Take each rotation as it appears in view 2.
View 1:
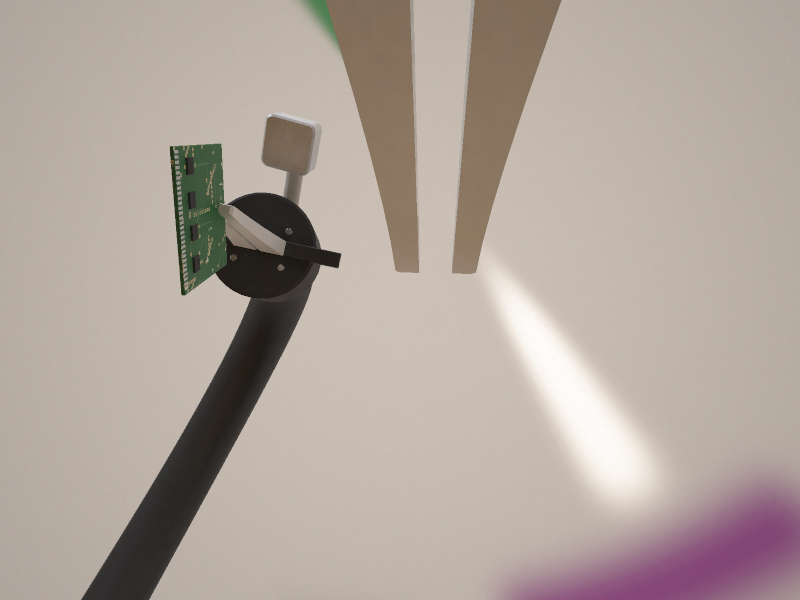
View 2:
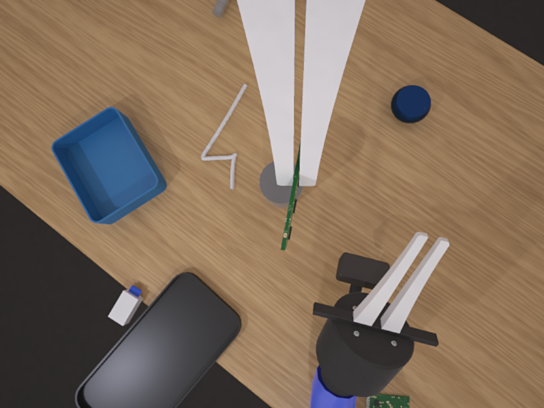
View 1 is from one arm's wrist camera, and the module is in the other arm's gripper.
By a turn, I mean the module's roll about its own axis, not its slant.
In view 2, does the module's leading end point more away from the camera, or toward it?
away

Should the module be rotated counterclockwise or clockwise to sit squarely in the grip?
counterclockwise

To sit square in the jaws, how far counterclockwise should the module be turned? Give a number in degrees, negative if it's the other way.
9
